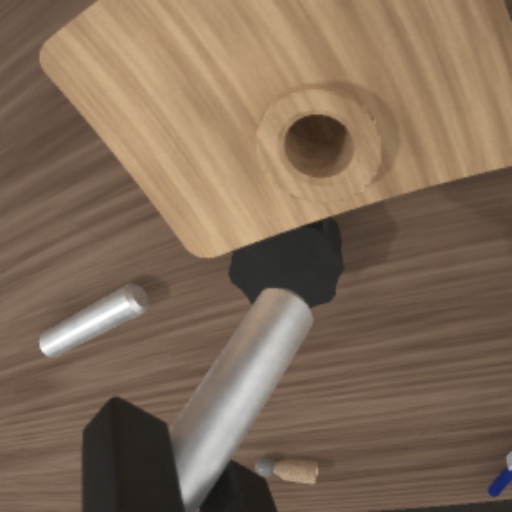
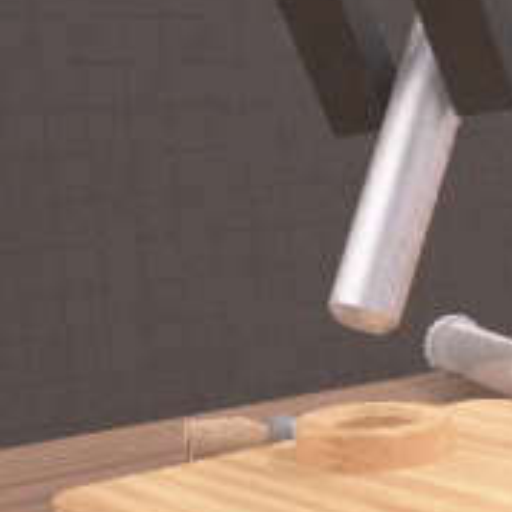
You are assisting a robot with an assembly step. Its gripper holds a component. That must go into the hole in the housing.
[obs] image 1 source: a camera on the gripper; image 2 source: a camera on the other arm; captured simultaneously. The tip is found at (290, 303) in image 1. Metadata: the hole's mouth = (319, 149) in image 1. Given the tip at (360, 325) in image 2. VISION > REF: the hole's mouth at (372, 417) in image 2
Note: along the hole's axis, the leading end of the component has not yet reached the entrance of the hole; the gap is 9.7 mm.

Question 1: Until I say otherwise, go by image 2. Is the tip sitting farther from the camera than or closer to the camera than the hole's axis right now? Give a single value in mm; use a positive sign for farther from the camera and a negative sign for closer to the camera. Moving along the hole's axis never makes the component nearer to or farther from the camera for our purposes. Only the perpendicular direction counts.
32.4
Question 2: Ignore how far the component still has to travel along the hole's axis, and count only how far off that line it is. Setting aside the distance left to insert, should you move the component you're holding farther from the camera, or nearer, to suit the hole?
Nearer
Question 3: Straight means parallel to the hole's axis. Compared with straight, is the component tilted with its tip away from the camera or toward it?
It's tilted with its tip toward the camera.
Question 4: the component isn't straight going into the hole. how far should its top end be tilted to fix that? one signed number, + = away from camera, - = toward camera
-19°
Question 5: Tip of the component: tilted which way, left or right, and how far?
20° to the left
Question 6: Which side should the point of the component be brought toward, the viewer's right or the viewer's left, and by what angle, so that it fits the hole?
The viewer's right, 20°
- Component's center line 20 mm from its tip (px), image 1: (245, 373)
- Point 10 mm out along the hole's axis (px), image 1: (322, 168)
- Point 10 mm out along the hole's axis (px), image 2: (369, 353)
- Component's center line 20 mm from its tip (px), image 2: (392, 218)
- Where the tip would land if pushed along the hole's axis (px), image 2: (363, 379)
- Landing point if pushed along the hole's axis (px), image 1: (291, 276)
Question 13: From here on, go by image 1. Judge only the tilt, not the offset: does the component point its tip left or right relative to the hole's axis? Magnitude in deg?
24 degrees right
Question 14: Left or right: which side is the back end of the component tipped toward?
Left
